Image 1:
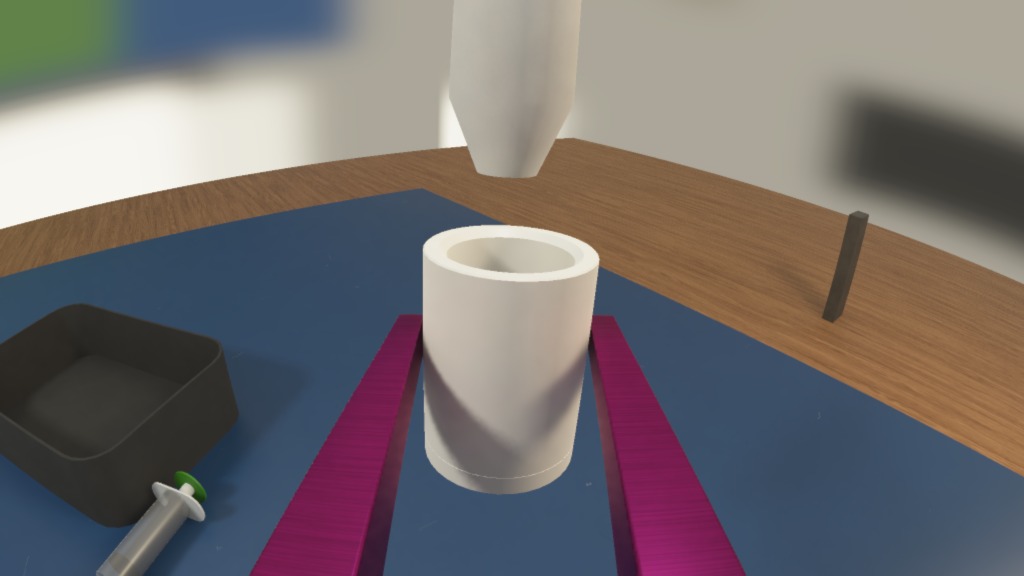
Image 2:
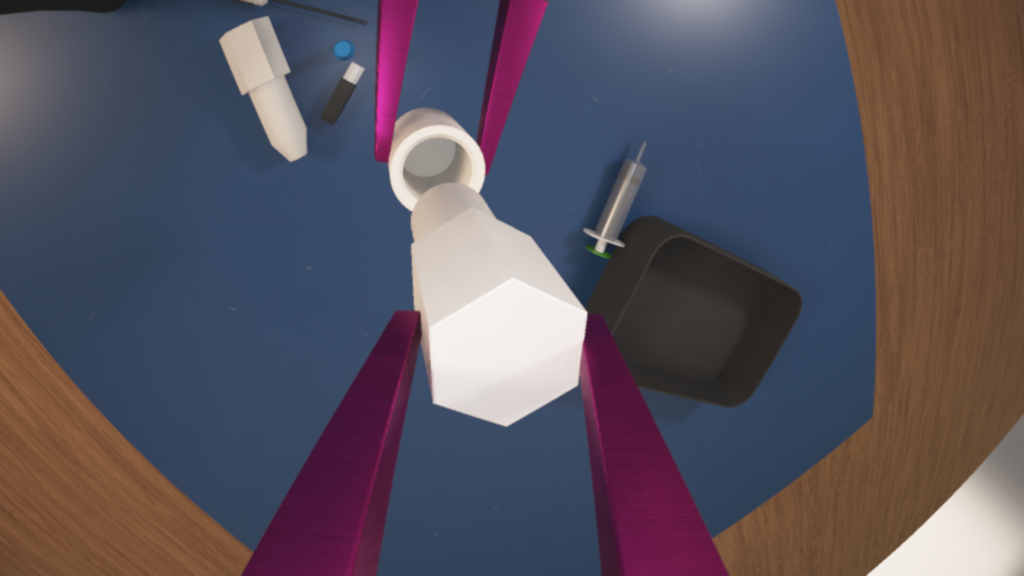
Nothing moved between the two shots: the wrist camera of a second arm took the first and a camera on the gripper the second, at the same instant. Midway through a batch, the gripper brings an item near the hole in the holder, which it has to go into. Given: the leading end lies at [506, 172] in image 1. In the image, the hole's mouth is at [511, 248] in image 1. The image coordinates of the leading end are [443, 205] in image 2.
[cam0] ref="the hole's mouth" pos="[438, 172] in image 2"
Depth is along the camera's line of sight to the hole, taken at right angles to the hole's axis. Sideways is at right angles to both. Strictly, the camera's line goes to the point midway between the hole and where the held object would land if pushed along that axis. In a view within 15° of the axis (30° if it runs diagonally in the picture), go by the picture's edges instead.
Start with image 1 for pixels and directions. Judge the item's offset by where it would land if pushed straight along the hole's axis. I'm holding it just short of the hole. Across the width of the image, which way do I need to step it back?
To the right.
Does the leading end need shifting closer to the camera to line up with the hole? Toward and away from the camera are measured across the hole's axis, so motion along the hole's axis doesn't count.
Yes
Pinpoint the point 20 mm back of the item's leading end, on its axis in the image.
[511, 94]
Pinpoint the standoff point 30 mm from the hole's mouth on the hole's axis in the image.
[519, 125]
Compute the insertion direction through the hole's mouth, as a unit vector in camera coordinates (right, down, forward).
[-0.06, 0.93, 0.37]
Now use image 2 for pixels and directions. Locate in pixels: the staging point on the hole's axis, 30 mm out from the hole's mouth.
[447, 191]
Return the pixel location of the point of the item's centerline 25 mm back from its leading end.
[452, 226]
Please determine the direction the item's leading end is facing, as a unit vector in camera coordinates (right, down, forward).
[-0.25, -0.45, 0.86]
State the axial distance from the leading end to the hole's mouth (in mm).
17
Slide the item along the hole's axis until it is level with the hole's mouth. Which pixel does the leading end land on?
[439, 194]
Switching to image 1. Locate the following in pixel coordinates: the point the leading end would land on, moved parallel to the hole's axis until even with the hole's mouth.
[502, 236]
